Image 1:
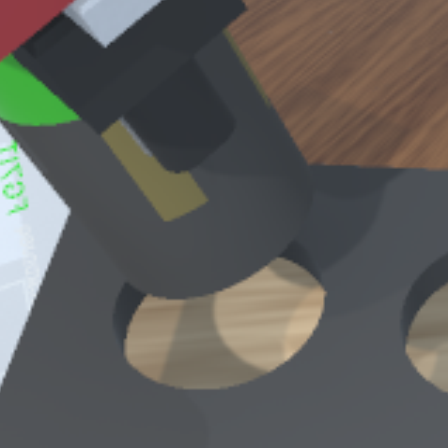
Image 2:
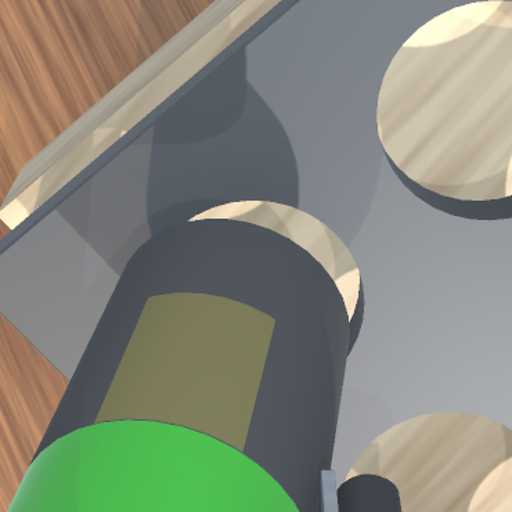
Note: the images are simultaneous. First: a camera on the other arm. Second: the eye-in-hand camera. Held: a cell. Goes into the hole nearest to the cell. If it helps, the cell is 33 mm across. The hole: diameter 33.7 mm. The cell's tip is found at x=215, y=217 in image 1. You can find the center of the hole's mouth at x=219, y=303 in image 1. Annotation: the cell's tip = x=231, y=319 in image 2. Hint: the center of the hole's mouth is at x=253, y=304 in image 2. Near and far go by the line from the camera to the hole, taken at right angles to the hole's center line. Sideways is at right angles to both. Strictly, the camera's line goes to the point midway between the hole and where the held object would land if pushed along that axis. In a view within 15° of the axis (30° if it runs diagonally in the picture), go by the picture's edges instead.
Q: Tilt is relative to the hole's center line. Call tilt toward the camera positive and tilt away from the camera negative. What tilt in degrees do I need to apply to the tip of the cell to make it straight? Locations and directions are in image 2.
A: -9.3°
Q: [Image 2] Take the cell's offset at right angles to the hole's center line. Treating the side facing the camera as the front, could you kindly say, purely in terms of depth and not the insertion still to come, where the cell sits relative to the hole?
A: In front of it
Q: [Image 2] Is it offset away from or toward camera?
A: Toward
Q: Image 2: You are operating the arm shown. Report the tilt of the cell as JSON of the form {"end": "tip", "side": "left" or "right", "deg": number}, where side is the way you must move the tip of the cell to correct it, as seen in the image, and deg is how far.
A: {"end": "tip", "side": "left", "deg": 10.3}
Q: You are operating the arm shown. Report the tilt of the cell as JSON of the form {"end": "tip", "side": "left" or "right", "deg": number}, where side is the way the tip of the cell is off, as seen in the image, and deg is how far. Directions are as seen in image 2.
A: {"end": "tip", "side": "right", "deg": 10.3}
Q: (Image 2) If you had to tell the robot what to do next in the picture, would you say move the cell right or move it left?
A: I'd say move it right.
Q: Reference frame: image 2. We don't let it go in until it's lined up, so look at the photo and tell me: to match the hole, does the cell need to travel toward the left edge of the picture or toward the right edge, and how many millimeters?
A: Toward the right edge, 3.2 mm
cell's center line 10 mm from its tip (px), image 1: x=186, y=174
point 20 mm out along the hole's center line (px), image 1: x=191, y=223
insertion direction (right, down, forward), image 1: [0.01, 0.63, 0.77]
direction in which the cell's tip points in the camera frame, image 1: [0.25, 0.63, 0.74]
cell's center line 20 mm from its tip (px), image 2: x=199, y=422
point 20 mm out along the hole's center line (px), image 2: x=254, y=376
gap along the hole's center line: 14.4 mm
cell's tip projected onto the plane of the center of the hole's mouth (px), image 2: x=232, y=272
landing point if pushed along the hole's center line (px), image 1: x=234, y=274
